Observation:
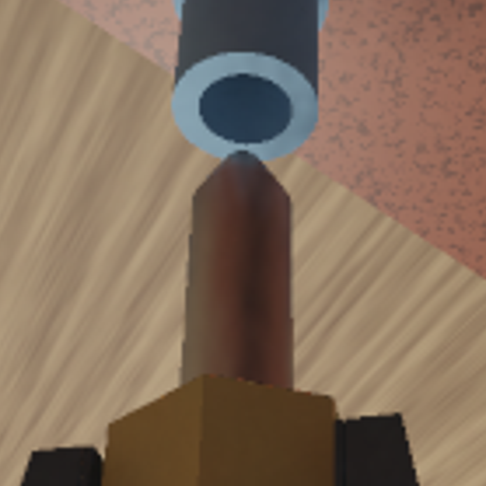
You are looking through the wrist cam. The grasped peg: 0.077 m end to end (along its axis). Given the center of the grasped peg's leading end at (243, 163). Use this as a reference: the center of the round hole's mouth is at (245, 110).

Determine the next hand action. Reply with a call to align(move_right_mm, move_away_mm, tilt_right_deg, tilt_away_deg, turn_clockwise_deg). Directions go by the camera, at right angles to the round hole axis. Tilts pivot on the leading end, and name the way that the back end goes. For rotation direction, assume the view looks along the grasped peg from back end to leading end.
align(0.0, 2.0, -1, 0, 0)
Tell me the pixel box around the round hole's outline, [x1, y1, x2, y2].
[198, 73, 292, 144]
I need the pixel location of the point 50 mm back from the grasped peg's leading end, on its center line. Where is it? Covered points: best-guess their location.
(235, 449)
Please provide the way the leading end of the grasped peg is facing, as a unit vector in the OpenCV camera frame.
[-0.05, -0.78, 0.62]
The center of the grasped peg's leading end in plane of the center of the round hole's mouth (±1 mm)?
no
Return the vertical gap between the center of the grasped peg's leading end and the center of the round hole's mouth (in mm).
14.1 mm
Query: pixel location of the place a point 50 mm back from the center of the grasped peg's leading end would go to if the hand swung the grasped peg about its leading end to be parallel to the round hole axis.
(229, 450)
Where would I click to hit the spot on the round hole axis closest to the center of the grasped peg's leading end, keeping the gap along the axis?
(242, 172)
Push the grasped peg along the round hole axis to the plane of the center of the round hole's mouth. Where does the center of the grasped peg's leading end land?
(246, 100)
